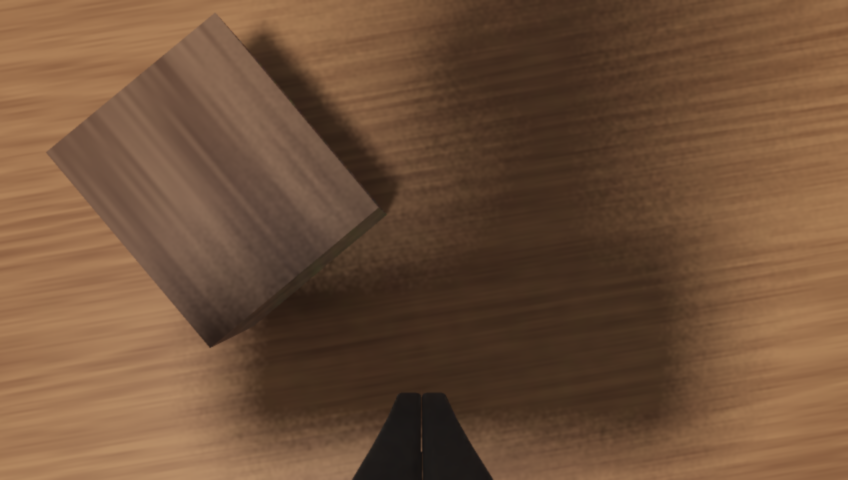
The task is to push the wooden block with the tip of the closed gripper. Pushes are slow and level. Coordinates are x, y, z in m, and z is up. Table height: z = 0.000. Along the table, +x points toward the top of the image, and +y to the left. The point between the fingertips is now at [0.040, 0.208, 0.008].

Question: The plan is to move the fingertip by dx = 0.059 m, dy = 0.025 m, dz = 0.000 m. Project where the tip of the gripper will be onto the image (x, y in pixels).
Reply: [323, 171]

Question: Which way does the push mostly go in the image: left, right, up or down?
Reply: up

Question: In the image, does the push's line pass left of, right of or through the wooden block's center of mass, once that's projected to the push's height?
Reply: Right of it

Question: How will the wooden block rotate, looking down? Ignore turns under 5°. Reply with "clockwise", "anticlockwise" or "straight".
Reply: anticlockwise
